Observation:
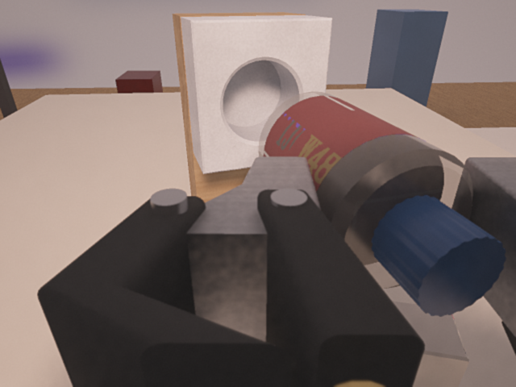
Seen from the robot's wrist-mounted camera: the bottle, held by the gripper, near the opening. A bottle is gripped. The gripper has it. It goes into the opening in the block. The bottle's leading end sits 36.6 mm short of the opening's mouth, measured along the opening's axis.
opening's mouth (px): (263, 103)
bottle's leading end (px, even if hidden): (305, 142)
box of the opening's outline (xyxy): [223, 60, 300, 142]
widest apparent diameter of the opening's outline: 84 px
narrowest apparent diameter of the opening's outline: 75 px
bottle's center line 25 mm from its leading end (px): (349, 180)
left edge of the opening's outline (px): (223, 107)
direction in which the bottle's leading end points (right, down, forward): [-0.27, -0.46, 0.85]
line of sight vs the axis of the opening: 24 degrees
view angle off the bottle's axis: 31 degrees
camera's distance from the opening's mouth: 13.3 cm
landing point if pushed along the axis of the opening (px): (262, 108)

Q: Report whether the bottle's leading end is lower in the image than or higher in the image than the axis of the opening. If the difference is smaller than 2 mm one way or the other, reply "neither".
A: neither

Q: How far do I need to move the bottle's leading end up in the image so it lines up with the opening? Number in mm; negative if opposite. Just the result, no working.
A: 2

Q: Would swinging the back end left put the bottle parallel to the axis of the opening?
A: no

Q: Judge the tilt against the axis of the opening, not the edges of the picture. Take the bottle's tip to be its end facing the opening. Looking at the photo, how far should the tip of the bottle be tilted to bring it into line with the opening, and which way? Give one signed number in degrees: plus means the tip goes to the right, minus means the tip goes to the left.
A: -3°

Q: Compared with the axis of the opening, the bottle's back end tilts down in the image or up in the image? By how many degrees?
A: 1 degree up
